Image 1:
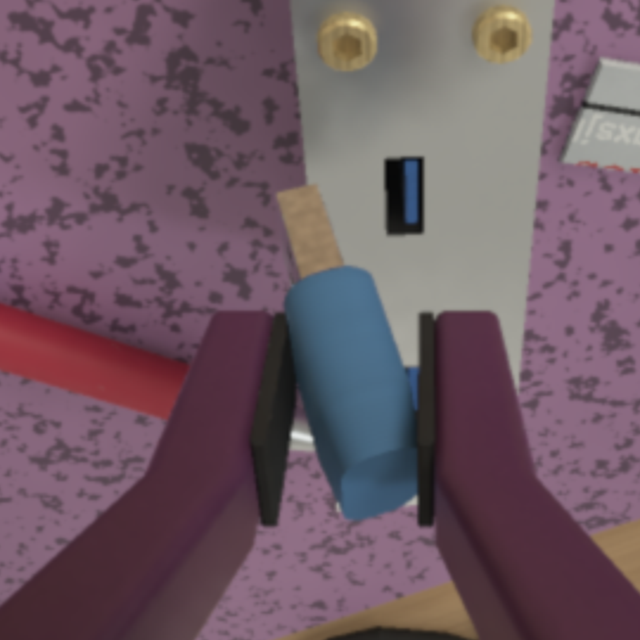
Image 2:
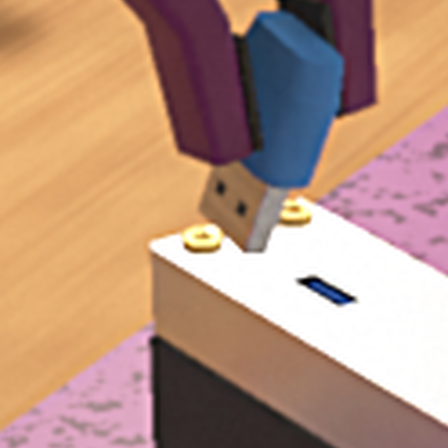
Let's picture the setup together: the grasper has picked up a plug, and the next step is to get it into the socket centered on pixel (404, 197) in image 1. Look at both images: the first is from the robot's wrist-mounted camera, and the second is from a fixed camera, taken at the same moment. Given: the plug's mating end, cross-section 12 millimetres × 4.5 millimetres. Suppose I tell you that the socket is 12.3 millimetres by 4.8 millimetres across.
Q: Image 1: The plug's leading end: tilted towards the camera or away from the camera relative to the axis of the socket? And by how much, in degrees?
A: Towards, 14°
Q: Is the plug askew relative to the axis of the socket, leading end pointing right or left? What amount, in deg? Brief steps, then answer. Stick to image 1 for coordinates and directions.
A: Leading end at [299, 220]
20 mm back along its center line: [350, 386]
If it were straight, that would be at [298, 367]
The difference has a component of 50.1 px right
At about 10.88 px/mm, that's 50.1 / 10.88 = 4.6 mm
Its tail end leans asin(4.6 / 20) = 13° that way, so its leading end points left
=> Left, 13°
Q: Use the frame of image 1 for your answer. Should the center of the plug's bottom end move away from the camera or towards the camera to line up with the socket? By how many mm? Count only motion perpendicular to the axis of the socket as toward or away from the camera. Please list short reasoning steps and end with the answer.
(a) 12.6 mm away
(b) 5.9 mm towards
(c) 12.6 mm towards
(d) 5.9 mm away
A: Image 1: leading end at [299, 220], socket at [404, 197]
Image 2: leading end at [231, 233], socket at [326, 290]
Let g be the gap along the axis, d the offset away from image 1's camera, and s the offset to the right in image 1
s ≈ -12.0 mm
In image 1 it looks 1.1 mm out along the axis: 0.65 g + 0.76 d + 0.06 s = 1.1
In image 2 it looks 7.8 mm out along the axis: 0.91 g - 0.34 d + 0.25 s = 7.8
Solving: g = 9.7 mm, d = -5.9 mm
=> d
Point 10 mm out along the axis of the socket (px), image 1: [411, 255]
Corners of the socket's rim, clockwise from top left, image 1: [383, 158], [424, 155], [424, 234], [385, 236]
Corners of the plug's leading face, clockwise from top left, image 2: [195, 211], [220, 210], [267, 256], [242, 257]
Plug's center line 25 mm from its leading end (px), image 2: [288, 71]
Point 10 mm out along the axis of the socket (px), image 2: [326, 224]
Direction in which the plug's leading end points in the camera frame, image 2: [-0.31, 0.76, 0.58]
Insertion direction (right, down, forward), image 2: [0.01, 0.83, 0.56]
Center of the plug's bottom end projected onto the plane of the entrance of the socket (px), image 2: [232, 297]
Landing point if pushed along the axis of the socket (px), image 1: [299, 163]
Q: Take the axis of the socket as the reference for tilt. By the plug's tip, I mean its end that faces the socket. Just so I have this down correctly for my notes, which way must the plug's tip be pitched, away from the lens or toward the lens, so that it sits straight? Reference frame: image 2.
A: Toward
